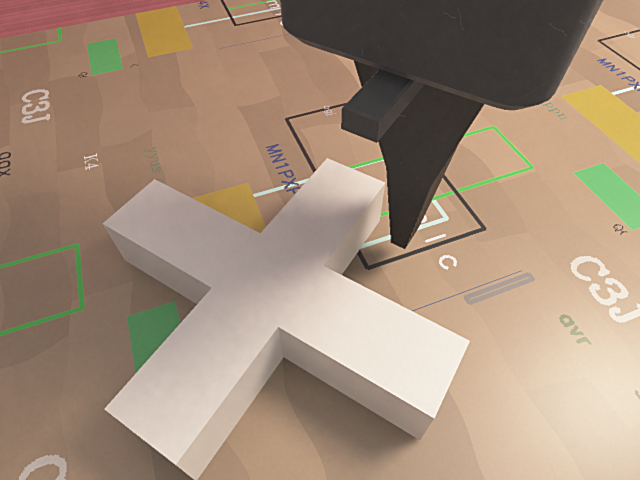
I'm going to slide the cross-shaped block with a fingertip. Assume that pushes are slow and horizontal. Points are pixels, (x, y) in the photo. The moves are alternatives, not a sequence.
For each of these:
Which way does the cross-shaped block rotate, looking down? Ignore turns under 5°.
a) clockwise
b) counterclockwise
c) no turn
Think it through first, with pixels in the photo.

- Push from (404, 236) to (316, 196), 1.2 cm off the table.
Center of mass: (271, 294)
Looking along the push, its line passes 5.0 cm right of the center of mass.
Pushing on the right turns it counterclockwise.
Answer: b

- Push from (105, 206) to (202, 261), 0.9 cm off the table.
Center of mass: (271, 294)
Looking along the push, its line passes 0.1 cm right of the center of mass.
That leaves almost no lever to turn it.
Answer: c

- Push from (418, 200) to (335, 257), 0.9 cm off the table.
Center of mass: (271, 294)
The line of the push goes through the center of mass.
The fingertip meets that side 71° from head-on, so it slides along it, and the force ends up right of the center of mass.
That turns it counterclockwise.
Answer: b

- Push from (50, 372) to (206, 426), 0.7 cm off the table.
Center of mass: (271, 294)
Looking along the push, its line passes 4.9 cm right of the center of mass.
Pushing on the right turns it counterclockwise.
Answer: b

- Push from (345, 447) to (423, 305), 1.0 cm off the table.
Center of mass: (271, 294)
Looking along the push, its line passes 4.9 cm right of the center of mass.
Pushing on the right turns it counterclockwise.
Answer: b
